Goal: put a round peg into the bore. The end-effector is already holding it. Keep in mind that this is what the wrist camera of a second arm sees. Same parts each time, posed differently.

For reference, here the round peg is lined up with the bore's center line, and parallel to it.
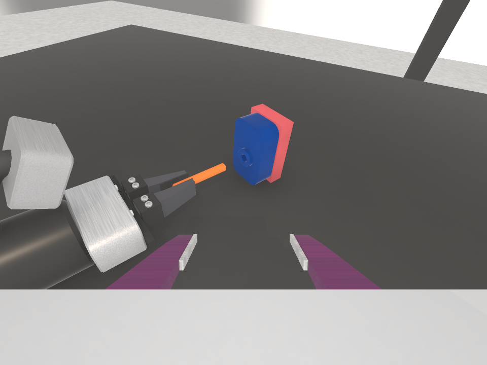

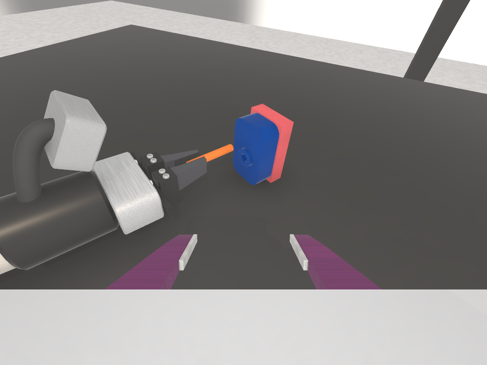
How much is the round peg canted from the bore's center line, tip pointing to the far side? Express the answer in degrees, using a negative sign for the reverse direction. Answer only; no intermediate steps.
1
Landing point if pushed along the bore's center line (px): [232, 147]

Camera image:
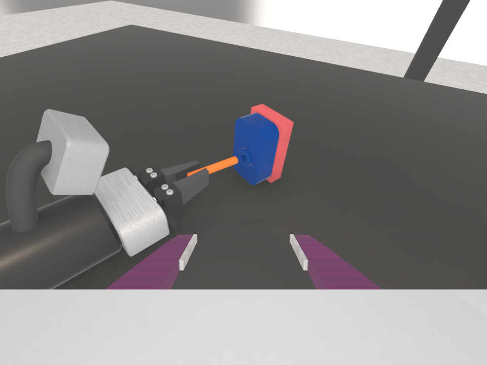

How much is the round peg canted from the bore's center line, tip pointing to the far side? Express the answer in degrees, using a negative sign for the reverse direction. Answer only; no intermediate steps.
-3
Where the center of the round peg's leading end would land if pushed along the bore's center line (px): [241, 157]

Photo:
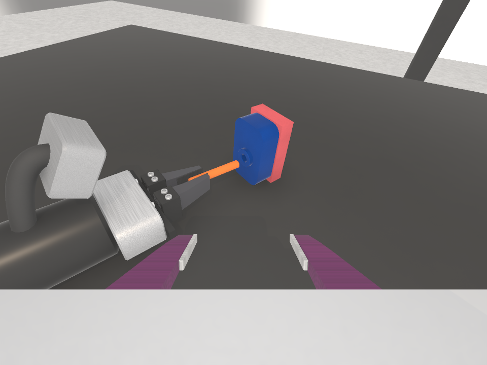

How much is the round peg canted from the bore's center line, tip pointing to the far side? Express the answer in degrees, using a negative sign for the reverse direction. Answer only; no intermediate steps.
-2
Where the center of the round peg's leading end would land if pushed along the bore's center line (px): [243, 160]
